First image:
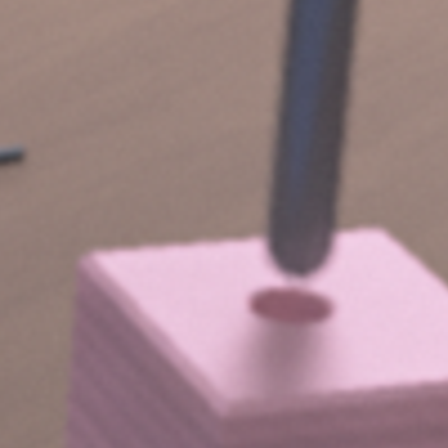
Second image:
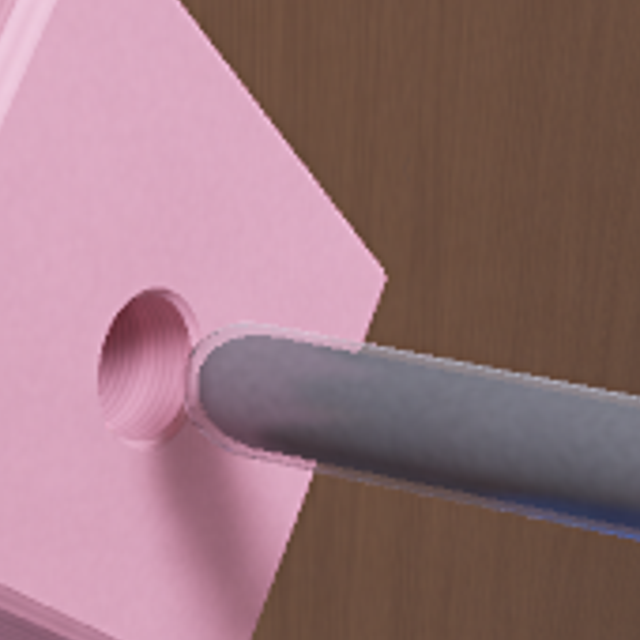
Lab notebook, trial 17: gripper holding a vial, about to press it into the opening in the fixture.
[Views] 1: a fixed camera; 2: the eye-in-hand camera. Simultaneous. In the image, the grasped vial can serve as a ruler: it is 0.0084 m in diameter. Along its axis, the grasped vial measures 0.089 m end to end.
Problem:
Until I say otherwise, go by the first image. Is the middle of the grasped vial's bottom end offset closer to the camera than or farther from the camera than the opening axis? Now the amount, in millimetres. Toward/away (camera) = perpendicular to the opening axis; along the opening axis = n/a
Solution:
Closer, 0.1 mm
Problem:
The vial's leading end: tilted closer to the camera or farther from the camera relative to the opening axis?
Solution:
Closer
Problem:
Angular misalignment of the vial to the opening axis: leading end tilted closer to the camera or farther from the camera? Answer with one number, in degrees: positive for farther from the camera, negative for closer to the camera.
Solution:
-2
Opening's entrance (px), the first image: (291, 305)
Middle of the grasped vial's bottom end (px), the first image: (296, 282)
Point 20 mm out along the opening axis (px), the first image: (306, 132)
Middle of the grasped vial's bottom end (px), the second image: (196, 379)
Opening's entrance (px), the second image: (153, 370)
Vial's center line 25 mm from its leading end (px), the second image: (565, 453)
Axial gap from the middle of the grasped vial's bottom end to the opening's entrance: 2.8 mm
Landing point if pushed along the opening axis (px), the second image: (156, 369)
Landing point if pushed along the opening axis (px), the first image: (293, 305)
